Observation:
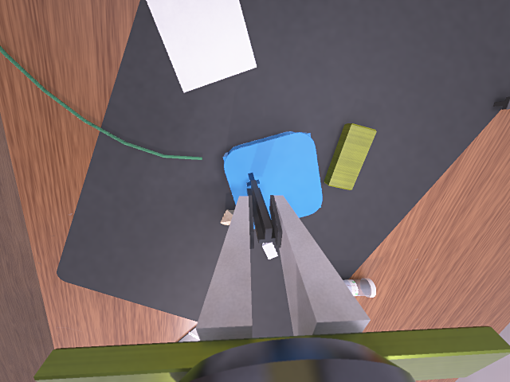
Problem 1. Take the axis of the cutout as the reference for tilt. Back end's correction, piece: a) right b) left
b

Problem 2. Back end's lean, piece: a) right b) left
a

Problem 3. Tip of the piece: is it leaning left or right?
Left.

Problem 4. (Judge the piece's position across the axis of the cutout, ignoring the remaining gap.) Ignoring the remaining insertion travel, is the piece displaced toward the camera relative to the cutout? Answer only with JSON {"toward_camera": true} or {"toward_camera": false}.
{"toward_camera": false}

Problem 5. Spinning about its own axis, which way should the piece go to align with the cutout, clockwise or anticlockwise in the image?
It should go anticlockwise.

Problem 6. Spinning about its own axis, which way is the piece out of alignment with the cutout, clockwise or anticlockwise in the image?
It's out clockwise.

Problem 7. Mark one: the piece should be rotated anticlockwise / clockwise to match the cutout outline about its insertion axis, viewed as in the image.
anticlockwise

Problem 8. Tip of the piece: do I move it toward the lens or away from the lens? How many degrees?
Away from the lens, 13°

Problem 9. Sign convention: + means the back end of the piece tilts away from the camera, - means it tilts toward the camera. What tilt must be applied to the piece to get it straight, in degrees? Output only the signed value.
-13

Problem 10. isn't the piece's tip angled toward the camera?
yes
